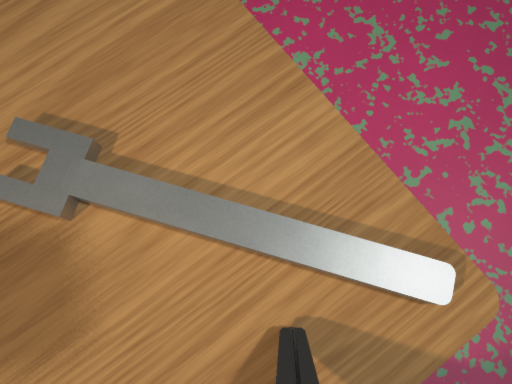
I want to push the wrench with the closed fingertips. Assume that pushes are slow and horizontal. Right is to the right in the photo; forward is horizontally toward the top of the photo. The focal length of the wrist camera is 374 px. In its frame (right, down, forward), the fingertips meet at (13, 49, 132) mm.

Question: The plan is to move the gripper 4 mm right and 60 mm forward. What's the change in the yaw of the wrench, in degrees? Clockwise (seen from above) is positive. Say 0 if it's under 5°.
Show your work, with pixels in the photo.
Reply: The push goes from (291, 331) to (298, 169).
In the photo, it goes mostly up.
The center of mass is at (193, 212).
The push's line passes right of the center of mass.
Pushing up, right of the center of mass, turns it counterclockwise.
Answer: -23
